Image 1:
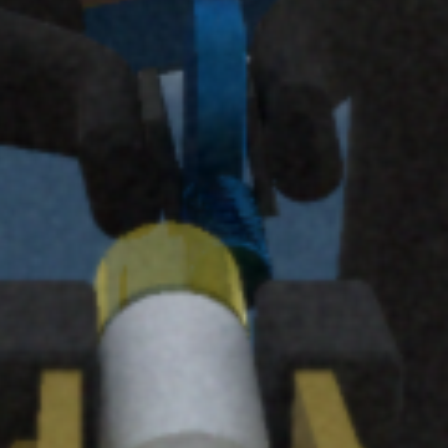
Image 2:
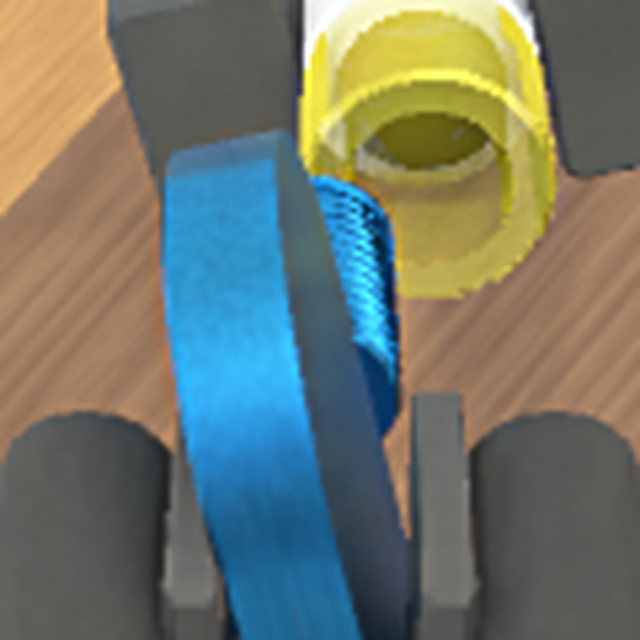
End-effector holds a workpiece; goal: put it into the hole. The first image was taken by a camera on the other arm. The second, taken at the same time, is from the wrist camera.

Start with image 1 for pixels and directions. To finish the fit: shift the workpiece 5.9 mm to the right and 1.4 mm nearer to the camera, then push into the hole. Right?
No. That move goes the wrong way. Move the workpiece 5.9 mm to the left and 1.4 mm nearer to the camera. Then slide it straight in.
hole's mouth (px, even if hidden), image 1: [167, 285]
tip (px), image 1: [231, 279]
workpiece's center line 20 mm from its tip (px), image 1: [216, 190]
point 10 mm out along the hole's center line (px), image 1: [162, 238]
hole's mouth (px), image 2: [429, 189]
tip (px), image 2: [317, 242]
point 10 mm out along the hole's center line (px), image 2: [435, 281]
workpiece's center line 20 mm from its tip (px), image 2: [317, 444]
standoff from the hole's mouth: 2.3 mm
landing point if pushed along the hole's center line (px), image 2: [317, 222]
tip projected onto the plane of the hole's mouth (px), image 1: [232, 290]

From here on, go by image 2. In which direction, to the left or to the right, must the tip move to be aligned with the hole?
right

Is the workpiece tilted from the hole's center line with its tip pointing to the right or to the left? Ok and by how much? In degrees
0 deg
